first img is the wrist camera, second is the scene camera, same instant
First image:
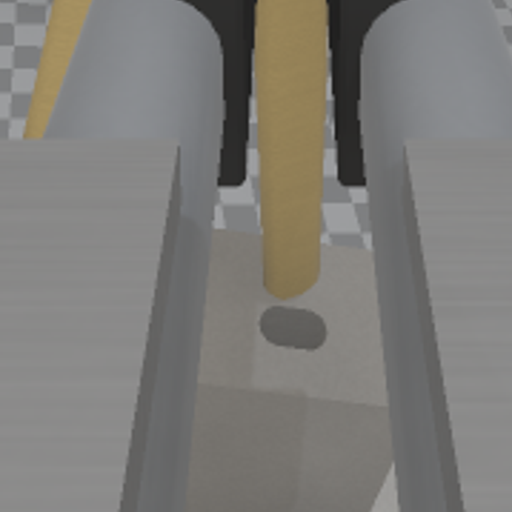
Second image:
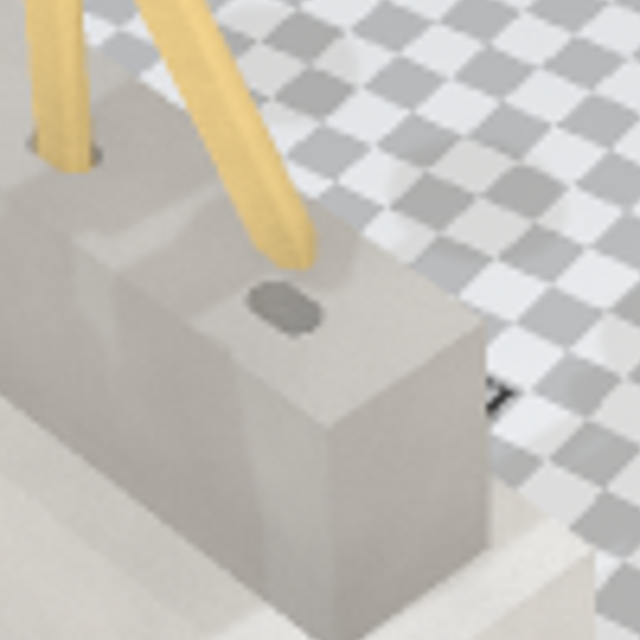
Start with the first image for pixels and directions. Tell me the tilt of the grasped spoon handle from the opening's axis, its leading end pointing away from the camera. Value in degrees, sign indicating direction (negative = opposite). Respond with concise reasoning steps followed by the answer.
Leading end at [291, 288]
50 mm back along its center line: [291, 109]
If it were straight, that would be at [376, 46]
The difference has a component of 74.6 px towards the camera
At about 5.26 px/mm, that's 74.6 / 5.26 = 14.2 mm
Its upper end leans asin(14.2 / 50) = 16° that way, so its leading end points away from the camera
So: 16
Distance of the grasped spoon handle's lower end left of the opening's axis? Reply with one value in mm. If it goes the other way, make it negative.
2.3
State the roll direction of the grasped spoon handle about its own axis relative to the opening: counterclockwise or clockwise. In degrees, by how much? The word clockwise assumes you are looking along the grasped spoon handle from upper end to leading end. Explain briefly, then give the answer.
Across its leading end, its midline runs from [275, 293] to [307, 282]
Matched to the opening, that would run from [274, 288] to [308, 288]
So it's rolled about 18° counterclockwise
So: 18° counterclockwise
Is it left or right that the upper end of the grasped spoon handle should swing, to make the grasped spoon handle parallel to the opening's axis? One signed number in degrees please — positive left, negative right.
-8
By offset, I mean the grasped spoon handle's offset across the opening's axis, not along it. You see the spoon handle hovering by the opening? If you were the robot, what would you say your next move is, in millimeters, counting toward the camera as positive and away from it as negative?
+2.7 mm
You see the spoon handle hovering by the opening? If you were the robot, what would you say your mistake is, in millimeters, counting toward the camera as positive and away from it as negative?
-2.7 mm
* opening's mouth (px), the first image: [293, 327]
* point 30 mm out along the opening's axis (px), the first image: [342, 193]
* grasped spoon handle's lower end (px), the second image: [296, 261]
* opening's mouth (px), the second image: [285, 307]
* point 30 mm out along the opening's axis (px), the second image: [276, 116]
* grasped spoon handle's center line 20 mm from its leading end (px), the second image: [237, 140]
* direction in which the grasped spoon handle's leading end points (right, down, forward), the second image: [0.35, 0.80, 0.49]
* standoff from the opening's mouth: 4.6 mm
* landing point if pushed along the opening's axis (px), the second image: [297, 289]
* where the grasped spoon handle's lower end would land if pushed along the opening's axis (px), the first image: [284, 306]
